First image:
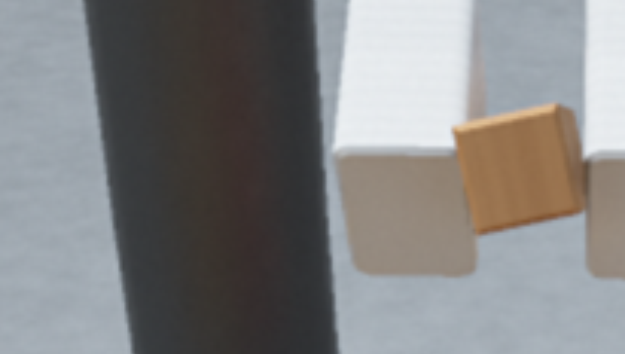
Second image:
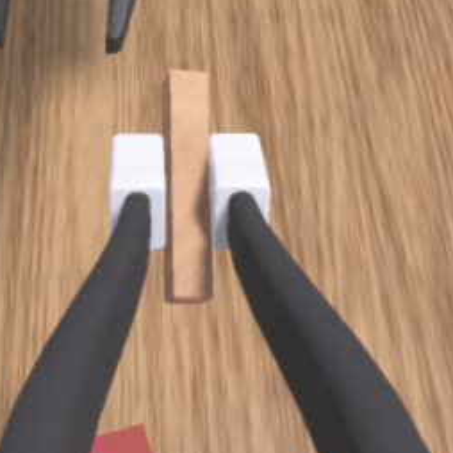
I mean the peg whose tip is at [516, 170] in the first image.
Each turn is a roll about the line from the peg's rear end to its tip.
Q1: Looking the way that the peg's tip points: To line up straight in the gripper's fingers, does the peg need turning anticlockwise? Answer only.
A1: Yes
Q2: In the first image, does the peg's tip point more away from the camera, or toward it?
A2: Toward
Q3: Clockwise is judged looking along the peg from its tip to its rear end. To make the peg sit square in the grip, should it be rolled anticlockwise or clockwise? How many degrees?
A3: Clockwise, 13.0 deg
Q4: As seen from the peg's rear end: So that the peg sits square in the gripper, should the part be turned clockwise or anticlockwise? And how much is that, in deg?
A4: Anticlockwise, 13.0 deg
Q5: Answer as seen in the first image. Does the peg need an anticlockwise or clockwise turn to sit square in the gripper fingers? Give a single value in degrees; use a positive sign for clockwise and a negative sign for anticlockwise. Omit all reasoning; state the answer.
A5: 13.0
